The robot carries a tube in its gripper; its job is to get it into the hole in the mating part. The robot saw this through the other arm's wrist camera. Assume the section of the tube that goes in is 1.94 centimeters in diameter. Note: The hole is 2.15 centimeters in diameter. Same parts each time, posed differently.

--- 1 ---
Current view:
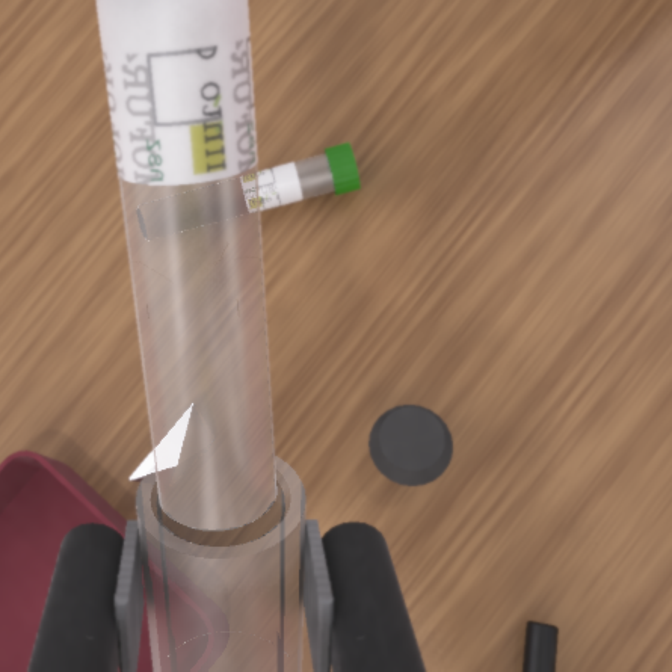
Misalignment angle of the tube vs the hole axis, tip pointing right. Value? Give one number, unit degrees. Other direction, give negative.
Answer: 2
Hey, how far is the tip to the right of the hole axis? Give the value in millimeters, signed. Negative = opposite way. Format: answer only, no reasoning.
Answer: -0.4
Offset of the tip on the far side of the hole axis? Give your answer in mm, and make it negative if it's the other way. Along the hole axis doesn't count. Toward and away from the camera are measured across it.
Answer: -1.8
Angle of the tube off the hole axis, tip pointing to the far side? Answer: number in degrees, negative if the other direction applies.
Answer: -6
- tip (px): (218, 497)
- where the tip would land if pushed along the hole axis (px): (218, 503)

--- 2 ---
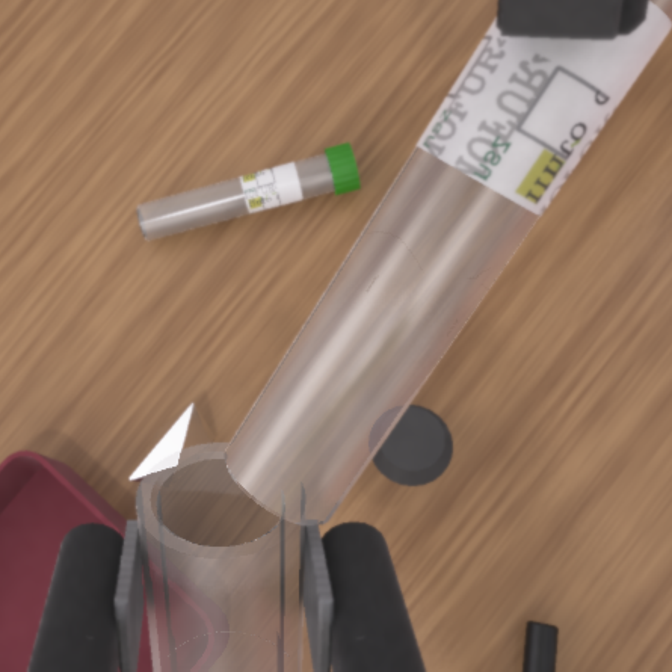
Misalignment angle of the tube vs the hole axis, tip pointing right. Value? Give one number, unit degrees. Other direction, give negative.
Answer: -31
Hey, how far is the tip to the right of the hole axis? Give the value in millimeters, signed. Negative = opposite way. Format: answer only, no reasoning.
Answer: 8.8
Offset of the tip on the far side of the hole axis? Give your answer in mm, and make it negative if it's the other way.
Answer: -4.5
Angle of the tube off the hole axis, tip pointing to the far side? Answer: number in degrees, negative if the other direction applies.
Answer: -13
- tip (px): (274, 487)
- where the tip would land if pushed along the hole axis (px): (274, 514)

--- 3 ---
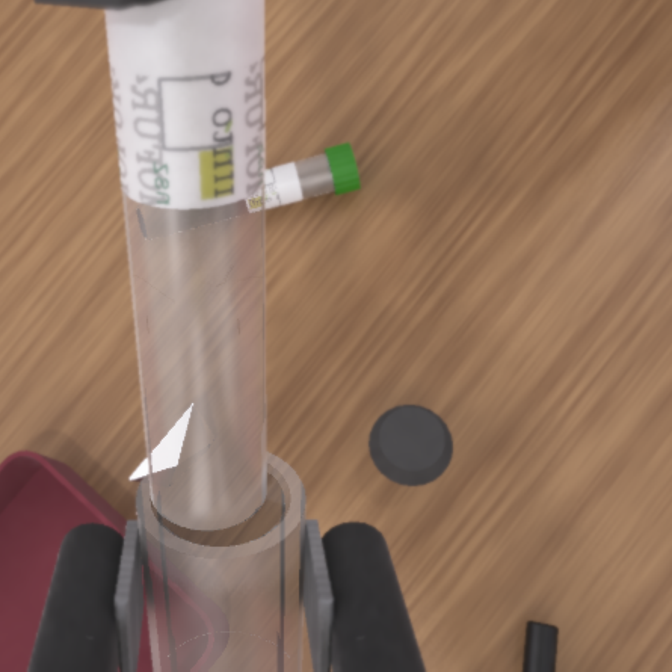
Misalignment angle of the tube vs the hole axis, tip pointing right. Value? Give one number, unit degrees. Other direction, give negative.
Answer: 0
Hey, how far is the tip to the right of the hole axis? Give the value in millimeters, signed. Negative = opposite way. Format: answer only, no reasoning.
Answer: -1.9
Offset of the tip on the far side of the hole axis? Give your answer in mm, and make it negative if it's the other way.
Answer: 0.5
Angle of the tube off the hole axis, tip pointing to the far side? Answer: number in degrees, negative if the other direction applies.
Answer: 0
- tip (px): (208, 493)
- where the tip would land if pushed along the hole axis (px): (208, 494)

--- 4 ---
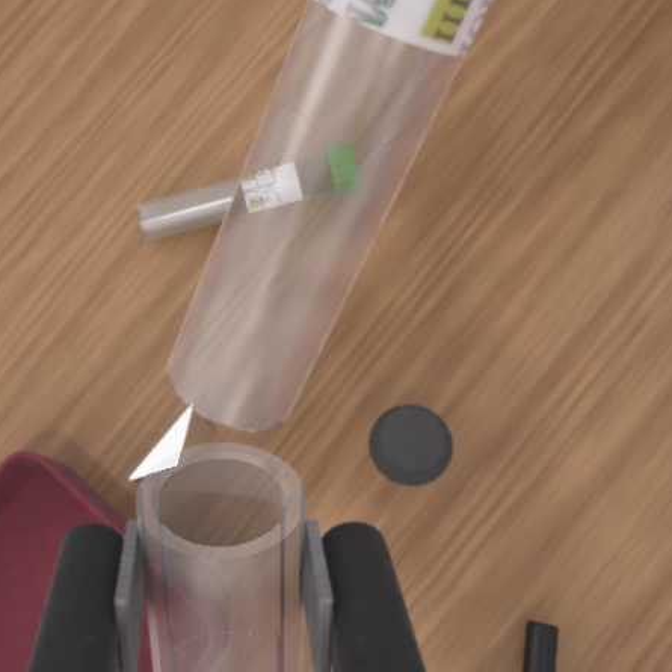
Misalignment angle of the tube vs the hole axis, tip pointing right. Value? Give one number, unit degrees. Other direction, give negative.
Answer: -21
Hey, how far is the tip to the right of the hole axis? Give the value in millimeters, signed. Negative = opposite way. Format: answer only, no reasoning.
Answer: 1.7
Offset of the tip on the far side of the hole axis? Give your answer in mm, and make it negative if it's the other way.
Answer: -4.8
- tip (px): (227, 391)
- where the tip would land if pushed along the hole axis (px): (231, 515)

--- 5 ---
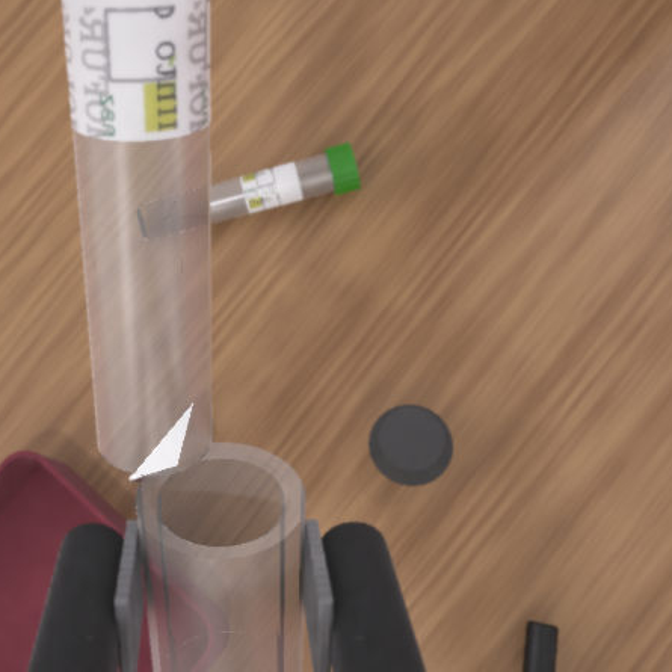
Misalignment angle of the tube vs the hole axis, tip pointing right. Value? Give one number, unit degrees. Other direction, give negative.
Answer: -2
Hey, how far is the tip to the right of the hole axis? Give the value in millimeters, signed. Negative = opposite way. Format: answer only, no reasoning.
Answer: -10.4
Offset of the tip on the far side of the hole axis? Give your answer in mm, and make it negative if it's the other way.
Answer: 6.9
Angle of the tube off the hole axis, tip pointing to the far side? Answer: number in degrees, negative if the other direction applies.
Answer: -2
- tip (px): (155, 443)
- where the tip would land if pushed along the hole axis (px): (157, 472)

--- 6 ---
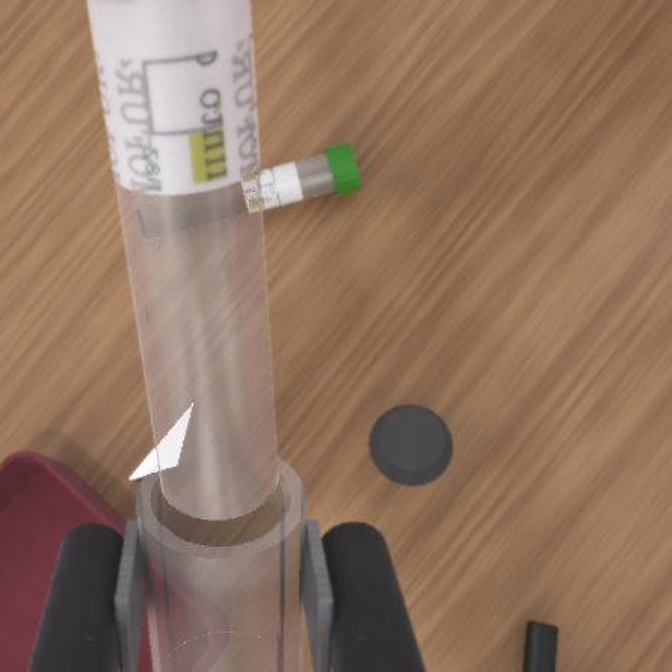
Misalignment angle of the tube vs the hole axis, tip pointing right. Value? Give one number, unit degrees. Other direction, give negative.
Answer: 3
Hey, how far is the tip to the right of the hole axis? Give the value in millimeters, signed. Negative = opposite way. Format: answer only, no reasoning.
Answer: 0.0
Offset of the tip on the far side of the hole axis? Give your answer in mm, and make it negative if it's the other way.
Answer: -0.1
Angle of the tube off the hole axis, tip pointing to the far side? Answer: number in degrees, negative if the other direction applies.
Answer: 1
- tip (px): (219, 482)
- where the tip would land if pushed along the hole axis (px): (220, 496)

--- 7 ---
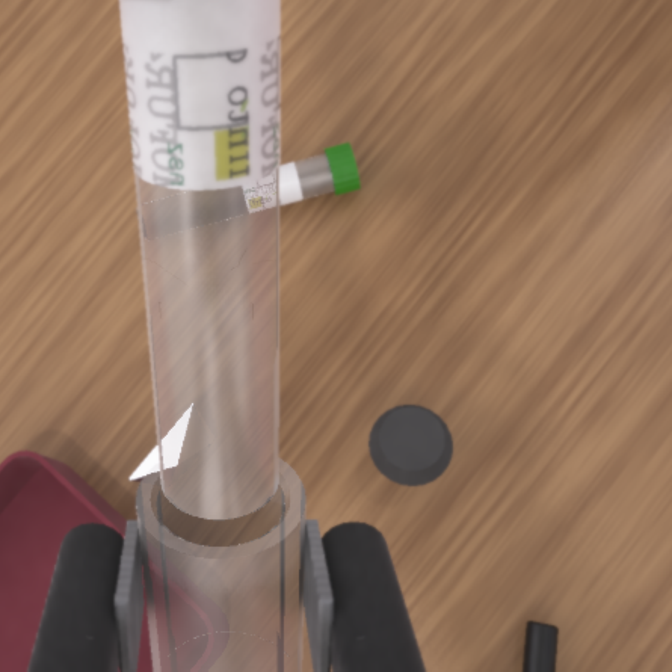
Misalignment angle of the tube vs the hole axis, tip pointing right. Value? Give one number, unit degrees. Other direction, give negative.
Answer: 0
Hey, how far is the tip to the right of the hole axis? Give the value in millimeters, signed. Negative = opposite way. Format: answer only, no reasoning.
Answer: 0.0
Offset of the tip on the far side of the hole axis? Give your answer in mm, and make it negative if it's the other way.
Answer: 0.0
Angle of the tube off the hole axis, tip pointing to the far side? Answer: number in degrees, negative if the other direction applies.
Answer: 0
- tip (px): (219, 482)
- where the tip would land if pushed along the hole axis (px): (220, 495)

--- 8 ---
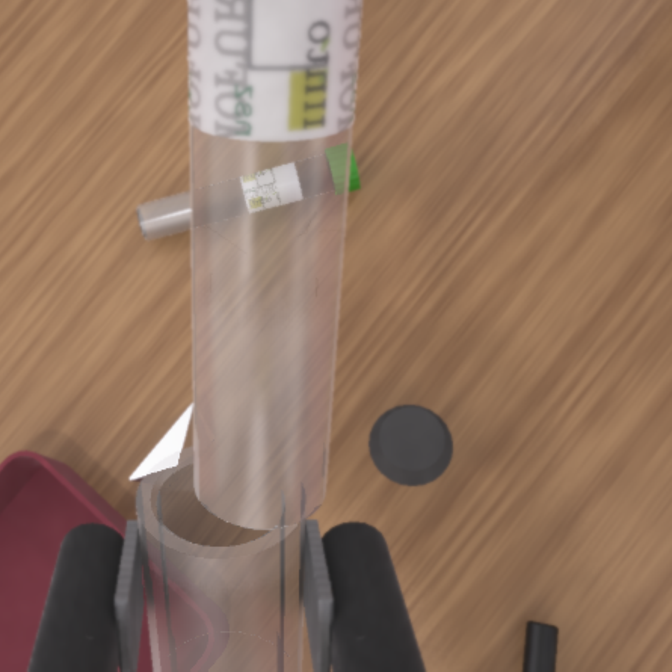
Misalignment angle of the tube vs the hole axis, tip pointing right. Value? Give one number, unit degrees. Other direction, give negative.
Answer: -2
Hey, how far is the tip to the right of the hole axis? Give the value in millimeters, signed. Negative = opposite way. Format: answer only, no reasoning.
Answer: 6.2
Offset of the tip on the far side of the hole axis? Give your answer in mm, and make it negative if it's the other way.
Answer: -11.5
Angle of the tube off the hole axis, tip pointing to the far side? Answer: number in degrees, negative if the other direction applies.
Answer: -3
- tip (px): (259, 489)
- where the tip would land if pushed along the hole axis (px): (260, 545)
